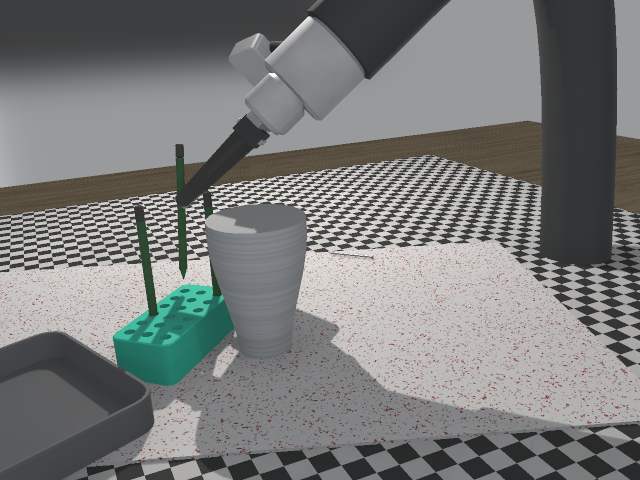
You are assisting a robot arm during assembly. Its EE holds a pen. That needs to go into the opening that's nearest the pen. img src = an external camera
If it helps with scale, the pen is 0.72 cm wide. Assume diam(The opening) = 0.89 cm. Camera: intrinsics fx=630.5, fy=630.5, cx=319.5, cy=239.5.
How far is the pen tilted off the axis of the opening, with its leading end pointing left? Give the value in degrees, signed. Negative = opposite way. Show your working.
Leading end at (183, 279)
50 mm back along its center line: (181, 224)
If it were straight, that would be at (177, 226)
The difference has a component of 5.0 px right
At about 1.16 px/mm, that's 5.0 / 1.16 = 4.3 mm
Its back end leans asin(4.3 / 50) = 5° that way, so its leading end points left
=> +5

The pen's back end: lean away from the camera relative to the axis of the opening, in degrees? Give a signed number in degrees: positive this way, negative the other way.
+10

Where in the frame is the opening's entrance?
(184, 290)

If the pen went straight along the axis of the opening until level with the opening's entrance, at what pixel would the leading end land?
(185, 291)
